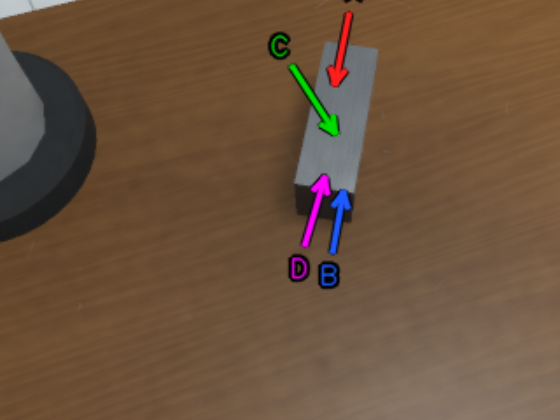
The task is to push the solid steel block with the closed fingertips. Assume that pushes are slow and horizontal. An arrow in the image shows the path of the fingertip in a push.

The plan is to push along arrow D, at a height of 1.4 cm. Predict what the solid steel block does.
It slides along with almost no turn.

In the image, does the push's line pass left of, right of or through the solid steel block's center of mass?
Through it

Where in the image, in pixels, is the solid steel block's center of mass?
(337, 131)

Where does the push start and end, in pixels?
From (304, 244) to (324, 178)
